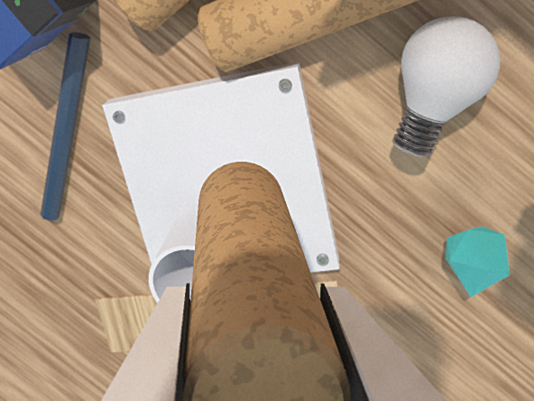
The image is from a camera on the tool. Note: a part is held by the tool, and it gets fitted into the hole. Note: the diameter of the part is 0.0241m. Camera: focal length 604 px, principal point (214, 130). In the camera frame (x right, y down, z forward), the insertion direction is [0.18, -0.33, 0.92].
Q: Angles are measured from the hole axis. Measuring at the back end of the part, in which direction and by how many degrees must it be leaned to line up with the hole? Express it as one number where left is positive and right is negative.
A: +8°
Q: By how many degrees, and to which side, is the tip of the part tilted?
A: 8° to the left
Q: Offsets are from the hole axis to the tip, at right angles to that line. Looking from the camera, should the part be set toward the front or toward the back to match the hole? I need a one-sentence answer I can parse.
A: It should be set toward the back.
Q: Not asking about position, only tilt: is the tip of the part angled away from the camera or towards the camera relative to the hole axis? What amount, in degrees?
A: Away, 10°
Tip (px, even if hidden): (240, 201)
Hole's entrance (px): (191, 284)
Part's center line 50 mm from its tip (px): (251, 280)
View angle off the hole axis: 36°
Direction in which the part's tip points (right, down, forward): [0.00, -0.21, 0.98]
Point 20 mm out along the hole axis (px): (177, 323)
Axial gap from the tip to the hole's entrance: 9.9 mm
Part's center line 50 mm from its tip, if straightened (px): (206, 307)
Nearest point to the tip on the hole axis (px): (185, 303)
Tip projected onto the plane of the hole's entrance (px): (245, 186)
